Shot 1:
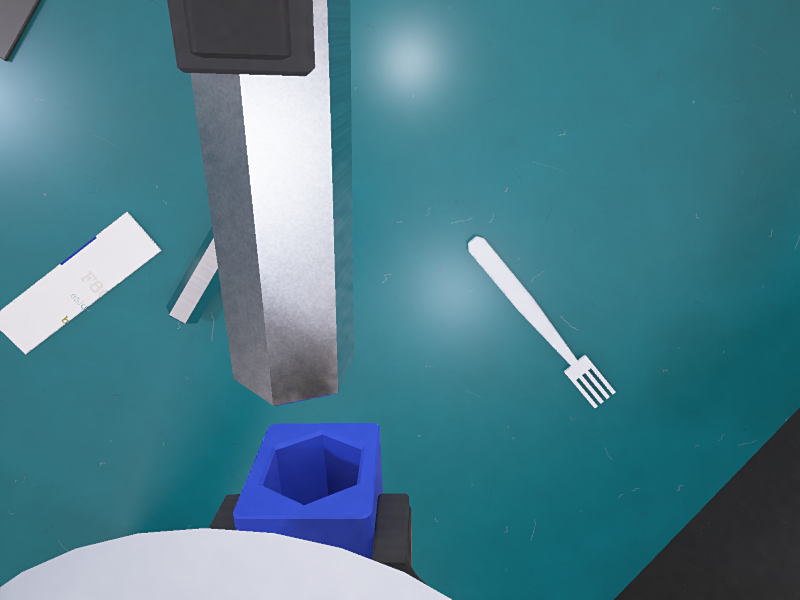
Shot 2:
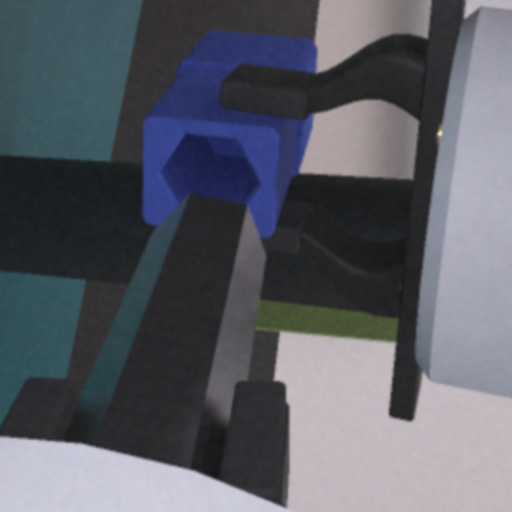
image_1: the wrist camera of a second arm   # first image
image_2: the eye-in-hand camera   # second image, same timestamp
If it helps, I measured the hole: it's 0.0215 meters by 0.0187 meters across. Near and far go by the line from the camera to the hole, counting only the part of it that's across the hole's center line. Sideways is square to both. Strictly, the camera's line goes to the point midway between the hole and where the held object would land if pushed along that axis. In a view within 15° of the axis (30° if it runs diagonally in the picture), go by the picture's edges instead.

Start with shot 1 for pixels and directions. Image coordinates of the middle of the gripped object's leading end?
(296, 373)
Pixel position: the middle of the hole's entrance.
(313, 463)
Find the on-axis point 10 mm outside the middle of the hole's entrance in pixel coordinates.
(309, 423)
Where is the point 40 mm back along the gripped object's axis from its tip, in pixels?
(279, 142)
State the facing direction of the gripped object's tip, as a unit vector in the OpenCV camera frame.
[-0.03, 0.88, 0.47]
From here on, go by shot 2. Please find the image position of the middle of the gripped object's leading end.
(210, 240)
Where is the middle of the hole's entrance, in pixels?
(208, 178)
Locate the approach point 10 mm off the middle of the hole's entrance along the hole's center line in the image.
(197, 200)
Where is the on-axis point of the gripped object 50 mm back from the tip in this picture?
(158, 420)
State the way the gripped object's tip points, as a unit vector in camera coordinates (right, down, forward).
[0.01, -0.24, 0.97]
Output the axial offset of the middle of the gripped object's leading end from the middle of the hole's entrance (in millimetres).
25 mm
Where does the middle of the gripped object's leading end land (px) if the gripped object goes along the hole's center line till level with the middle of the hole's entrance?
(237, 180)
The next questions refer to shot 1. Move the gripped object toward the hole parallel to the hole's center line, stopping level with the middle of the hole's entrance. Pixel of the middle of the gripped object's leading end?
(309, 484)
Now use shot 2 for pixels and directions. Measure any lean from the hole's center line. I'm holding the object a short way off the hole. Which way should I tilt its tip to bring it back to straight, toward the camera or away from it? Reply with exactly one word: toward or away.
toward
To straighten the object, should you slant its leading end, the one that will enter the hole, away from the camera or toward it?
toward
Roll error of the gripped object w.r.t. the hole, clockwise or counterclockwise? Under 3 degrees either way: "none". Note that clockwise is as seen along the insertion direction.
clockwise
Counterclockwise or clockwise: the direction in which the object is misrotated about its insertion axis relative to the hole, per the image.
clockwise
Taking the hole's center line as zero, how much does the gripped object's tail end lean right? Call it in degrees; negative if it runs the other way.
4
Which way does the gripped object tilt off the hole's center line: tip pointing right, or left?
left
